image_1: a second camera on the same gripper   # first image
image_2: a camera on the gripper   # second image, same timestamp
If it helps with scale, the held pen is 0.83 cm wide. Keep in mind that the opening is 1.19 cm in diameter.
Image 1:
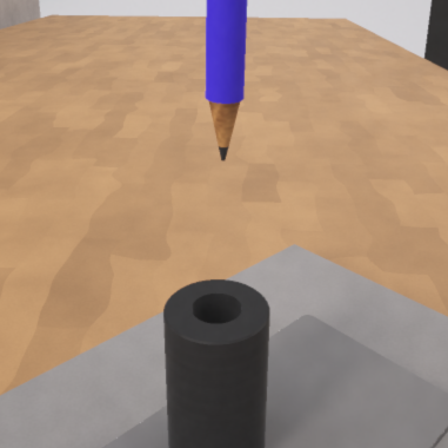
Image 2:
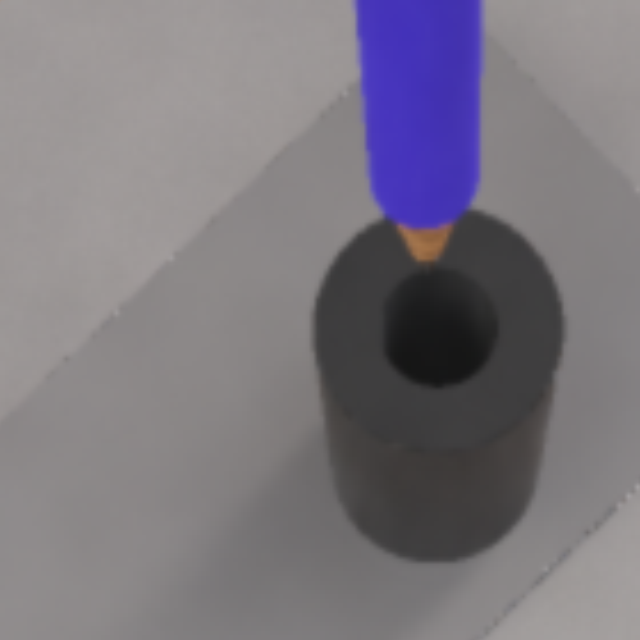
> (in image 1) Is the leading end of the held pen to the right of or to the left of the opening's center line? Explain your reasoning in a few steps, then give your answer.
Leading end at (223, 160), opening at (216, 307)
Gap along the axis ≈ 33.9 mm
Pushed straight in, it lands at (222, 288)
Its miss has a component of 5.8 px right
Scale that way ≈ 4.15 px/mm
Offset = 5.8 / 4.15 = 1.4 mm
Final answer: Right
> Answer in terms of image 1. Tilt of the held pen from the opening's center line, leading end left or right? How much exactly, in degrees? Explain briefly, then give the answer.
Leading end at (223, 160)
30 mm back along its center line: (226, 26)
If it were straight, that would be at (223, 25)
The difference has a component of 2.3 px right
At about 4.83 px/mm, that's 2.3 / 4.83 = 0.5 mm
Its top leans asin(0.5 / 30) = 1° that way, so its leading end points left
Final answer: 1° left
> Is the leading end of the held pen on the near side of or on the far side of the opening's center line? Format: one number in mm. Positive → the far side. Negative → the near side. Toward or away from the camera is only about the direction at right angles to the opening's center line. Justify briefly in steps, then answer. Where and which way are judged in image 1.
Image 1: leading end at (223, 160), opening at (216, 307)
Image 2: leading end at (427, 267), opening at (438, 327)
Let g be the gap along the axis, d the offset away from image 1's camera, and s the offset to the right in image 1
s ≈ 1.4 mm
In image 1 it looks 32.1 mm out along the axis: 0.82 g + 0.58 d = 32.1
In image 2 it looks 4.6 mm out along the axis: 0.35 g - 0.93 d - 0.04 s = 4.6
Solving: g = 33.7 mm, d = 7.7 mm
Final answer: 7.7
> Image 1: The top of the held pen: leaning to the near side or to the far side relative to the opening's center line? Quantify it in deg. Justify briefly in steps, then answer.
If it were straight, the held pen would be seen about 70° from end-on
It's seen about 66° from end-on
Its top leans 70 - 66 = 4° to the near side, so its leading end points to the far side
Final answer: 4° to the near side
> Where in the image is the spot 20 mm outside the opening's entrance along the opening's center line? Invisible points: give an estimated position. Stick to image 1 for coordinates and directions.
(216, 231)
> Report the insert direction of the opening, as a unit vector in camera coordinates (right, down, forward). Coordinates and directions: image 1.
[-0.01, 0.94, 0.33]
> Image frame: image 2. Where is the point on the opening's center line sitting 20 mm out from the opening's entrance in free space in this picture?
(440, 243)
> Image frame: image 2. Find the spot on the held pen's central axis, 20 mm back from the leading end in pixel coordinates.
(423, 139)
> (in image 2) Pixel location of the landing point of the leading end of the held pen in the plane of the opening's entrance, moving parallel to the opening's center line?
(425, 406)
